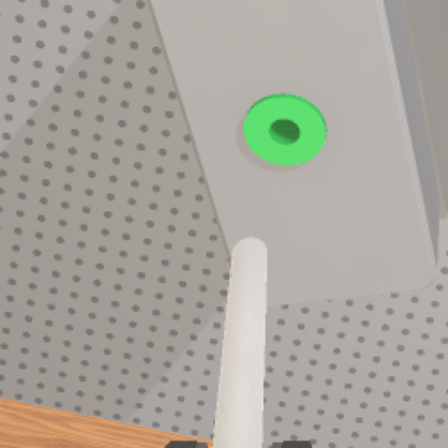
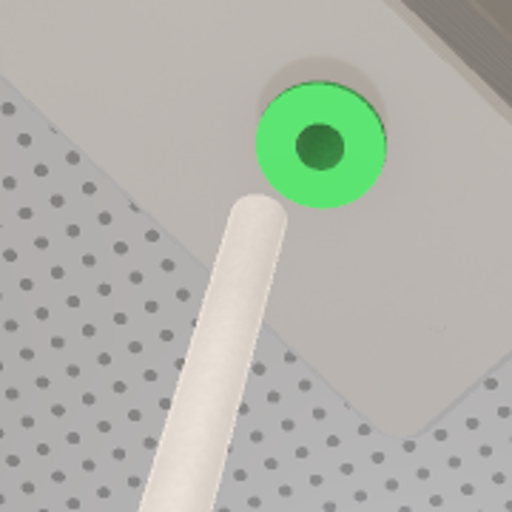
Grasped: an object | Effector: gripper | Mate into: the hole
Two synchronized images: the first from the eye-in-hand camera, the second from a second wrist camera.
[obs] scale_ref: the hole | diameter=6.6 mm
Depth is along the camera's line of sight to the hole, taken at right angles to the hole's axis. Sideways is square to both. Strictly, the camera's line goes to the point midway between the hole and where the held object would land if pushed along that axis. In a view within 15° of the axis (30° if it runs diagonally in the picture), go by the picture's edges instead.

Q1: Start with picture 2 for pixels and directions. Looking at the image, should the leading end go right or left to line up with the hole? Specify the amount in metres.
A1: Right, 0.0031 m

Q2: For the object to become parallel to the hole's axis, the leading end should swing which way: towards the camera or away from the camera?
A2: Away

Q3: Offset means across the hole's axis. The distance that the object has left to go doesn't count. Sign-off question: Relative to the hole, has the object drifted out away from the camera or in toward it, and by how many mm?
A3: In toward the camera, 3.0 mm
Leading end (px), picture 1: (249, 253)
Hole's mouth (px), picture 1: (284, 131)
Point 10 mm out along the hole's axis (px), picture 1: (276, 161)
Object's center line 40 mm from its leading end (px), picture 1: (240, 391)
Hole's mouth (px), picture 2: (320, 146)
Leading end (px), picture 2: (259, 216)
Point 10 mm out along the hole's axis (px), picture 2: (307, 176)
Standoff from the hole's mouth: 0.0317 m
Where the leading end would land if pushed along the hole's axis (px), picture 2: (307, 117)
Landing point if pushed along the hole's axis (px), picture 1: (280, 148)
